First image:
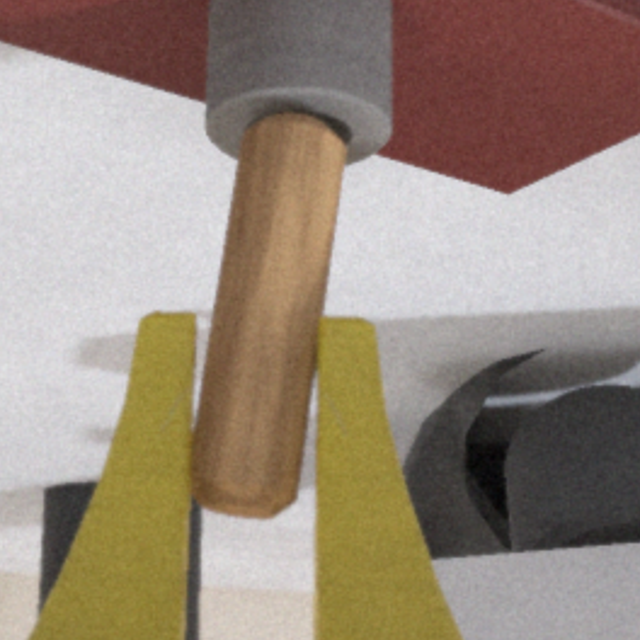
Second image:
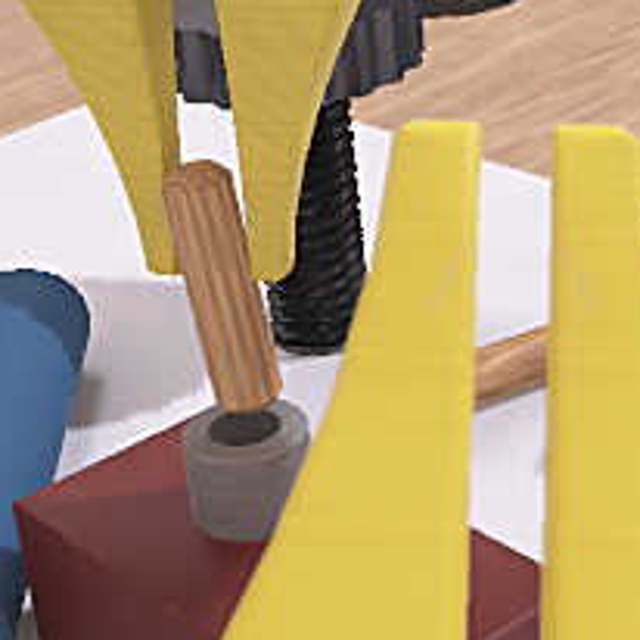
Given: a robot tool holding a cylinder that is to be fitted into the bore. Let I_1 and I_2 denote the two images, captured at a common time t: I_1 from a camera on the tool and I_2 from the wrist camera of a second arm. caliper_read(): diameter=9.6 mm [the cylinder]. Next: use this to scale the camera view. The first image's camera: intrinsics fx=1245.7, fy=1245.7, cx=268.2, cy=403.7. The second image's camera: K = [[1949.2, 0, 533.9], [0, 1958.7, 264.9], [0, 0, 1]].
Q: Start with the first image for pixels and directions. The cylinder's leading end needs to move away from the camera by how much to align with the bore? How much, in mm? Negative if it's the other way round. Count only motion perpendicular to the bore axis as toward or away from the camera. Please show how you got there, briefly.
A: The first image: leading end at (296, 130), bore at (298, 135)
The second image: leading end at (252, 403), bore at (244, 427)
Let g be the gap along the axis, d the offset away from the first image's camera, and s the offset to the right in the first image
s ≈ -0.2 mm
In the first image it looks -0.4 mm out along the axis: 0.9 g + 0.43 d = -0.4
In the second image it looks 3.0 mm out along the axis: 0.87 g - 0.46 d - 0.2 s = 3.0
Solving: g = 1.4 mm, d = -3.8 mm
Final answer: 3.8
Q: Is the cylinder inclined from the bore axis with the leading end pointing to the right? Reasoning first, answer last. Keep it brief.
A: Leading end at (296, 130)
30 mm back along its center line: (247, 451)
If it were straight, that would be at (289, 456)
The difference has a component of 42.4 px to the left
At about 11.8 px/mm, that's 42.4 / 11.8 = 3.6 mm
Its back end leans asin(3.6 / 30) = 7° that way, so its leading end points to the right
Final answer: Yes
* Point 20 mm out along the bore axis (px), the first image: (294, 340)
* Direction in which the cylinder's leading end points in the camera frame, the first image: [0.14, -0.96, 0.24]
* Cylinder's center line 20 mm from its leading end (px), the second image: (219, 273)
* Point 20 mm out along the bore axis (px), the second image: (227, 296)
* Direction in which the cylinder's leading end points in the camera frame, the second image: [0.17, 0.90, 0.39]
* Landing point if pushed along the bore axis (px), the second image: (253, 412)
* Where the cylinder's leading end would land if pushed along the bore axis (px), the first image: (296, 116)
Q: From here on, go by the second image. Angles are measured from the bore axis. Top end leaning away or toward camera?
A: away
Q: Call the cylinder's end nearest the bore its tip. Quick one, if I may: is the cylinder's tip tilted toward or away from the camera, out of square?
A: Toward
